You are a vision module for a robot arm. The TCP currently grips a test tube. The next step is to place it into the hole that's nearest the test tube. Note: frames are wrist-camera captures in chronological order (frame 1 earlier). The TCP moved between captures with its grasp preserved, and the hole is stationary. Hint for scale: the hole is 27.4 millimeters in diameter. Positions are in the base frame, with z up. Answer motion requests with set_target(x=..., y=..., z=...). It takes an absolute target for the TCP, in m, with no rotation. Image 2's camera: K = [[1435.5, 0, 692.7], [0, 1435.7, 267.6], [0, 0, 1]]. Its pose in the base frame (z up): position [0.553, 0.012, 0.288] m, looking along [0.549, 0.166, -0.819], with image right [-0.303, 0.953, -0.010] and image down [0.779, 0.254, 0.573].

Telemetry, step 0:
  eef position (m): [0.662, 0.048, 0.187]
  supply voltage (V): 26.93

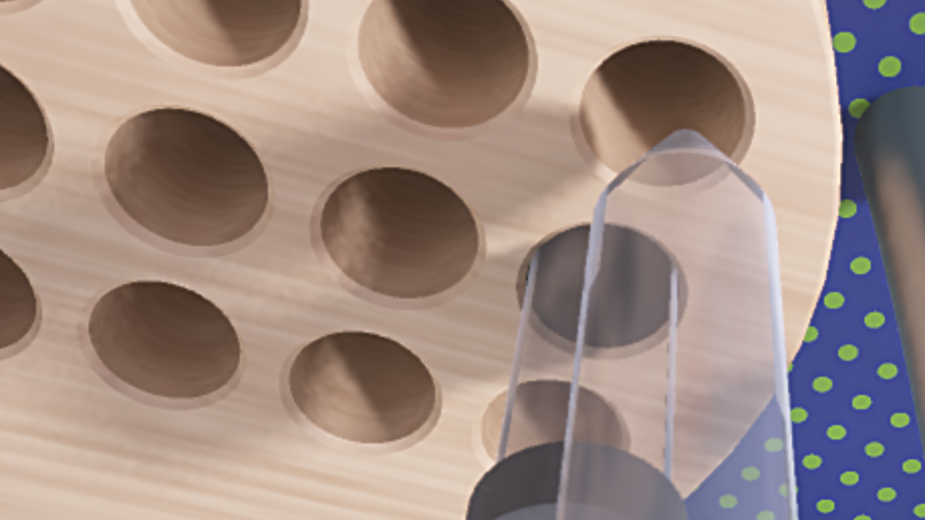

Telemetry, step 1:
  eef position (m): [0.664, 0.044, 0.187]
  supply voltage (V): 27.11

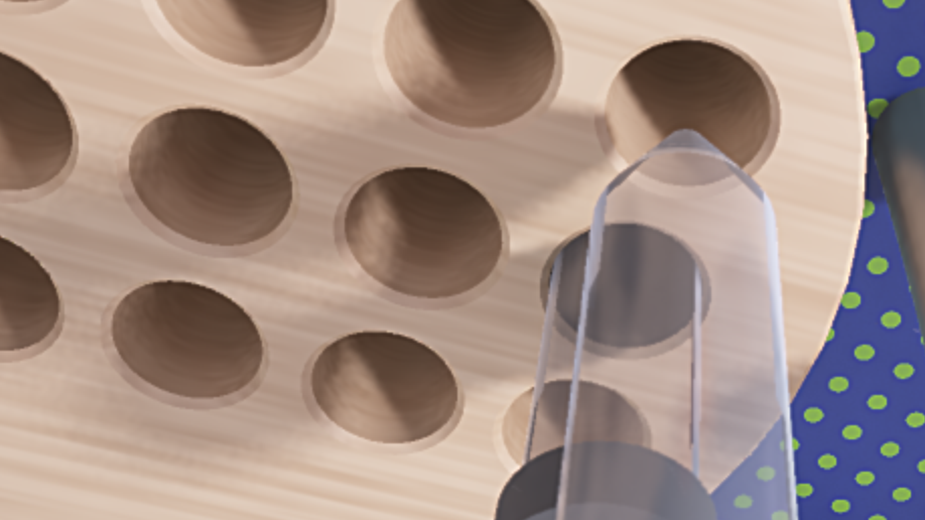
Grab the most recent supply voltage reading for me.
27.11 V
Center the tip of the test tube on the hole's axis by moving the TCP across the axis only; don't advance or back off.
set_target(x=0.664, y=0.044, z=0.187)
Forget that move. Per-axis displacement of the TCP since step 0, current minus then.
[0.002, -0.004, 0.000]
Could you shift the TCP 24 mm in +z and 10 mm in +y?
set_target(x=0.664, y=0.054, z=0.211)
